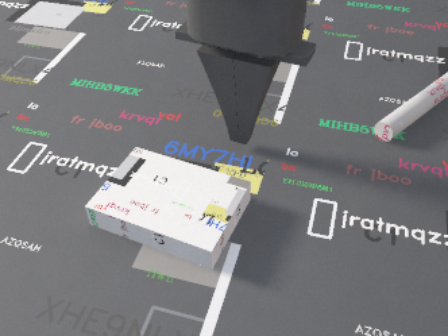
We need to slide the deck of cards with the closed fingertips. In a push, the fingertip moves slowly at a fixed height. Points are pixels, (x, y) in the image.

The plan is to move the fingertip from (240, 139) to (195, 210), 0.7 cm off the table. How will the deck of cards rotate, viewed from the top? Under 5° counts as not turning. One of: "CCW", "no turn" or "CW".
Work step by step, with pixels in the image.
In the image, it goes mostly down.
The center of mass is at (170, 203).
The push's line passes right of the center of mass.
Pushing down, right of the center of mass, turns it clockwise.
Answer: CW
